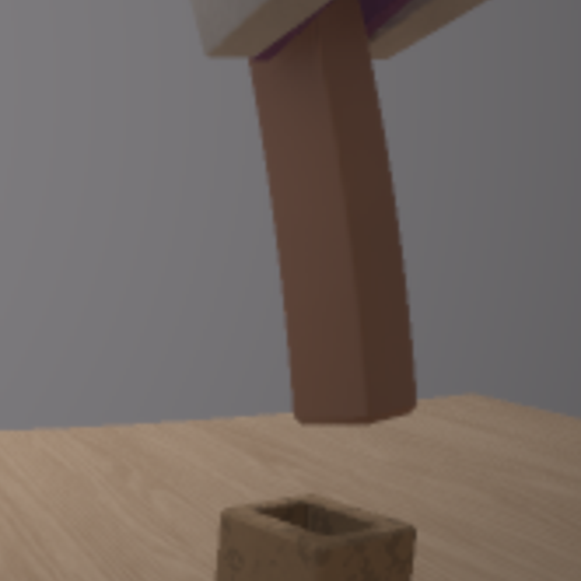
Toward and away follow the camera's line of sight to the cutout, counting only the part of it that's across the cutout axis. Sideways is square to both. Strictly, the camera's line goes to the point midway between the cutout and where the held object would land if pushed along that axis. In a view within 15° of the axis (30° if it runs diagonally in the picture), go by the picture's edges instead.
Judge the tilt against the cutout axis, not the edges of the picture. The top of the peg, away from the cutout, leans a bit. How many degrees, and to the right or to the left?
7.0° to the left

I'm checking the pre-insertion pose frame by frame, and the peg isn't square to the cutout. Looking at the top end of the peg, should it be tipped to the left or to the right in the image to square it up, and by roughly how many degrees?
To the right, about 7.0°

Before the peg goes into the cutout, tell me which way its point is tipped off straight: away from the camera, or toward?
Toward

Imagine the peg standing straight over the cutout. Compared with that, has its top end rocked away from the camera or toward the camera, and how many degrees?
Away from the camera, 3.6 degrees.

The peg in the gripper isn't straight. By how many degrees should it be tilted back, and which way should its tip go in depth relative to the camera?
3.6°, tip away from the camera

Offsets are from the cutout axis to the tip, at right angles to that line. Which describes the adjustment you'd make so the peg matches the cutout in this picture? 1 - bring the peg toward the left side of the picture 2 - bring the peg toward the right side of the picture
1
